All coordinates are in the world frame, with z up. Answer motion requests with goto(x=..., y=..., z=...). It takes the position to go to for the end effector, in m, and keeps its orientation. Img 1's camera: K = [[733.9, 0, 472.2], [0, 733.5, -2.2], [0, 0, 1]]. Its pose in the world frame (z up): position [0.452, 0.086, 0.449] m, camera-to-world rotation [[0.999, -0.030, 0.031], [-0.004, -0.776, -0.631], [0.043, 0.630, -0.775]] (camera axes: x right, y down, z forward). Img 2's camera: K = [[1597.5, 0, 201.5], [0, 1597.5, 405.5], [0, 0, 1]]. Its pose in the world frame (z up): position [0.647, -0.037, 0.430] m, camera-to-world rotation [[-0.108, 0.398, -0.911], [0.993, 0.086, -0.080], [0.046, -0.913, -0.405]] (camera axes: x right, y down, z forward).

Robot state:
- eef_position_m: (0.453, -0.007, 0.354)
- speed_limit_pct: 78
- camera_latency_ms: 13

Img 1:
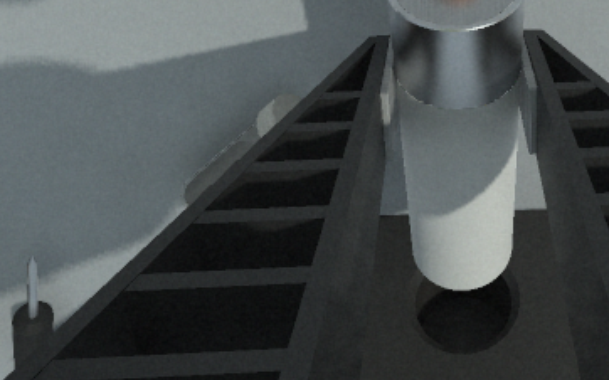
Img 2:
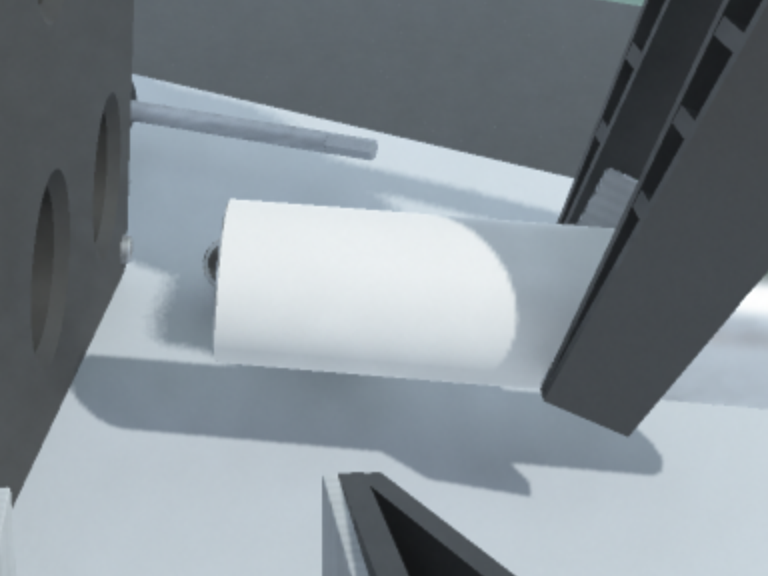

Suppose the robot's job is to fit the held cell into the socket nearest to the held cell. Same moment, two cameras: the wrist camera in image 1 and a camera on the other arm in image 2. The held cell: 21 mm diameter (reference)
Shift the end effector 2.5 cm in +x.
goto(x=0.478, y=-0.007, z=0.354)

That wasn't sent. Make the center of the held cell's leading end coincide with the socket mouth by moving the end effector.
goto(x=0.453, y=-0.029, z=0.354)
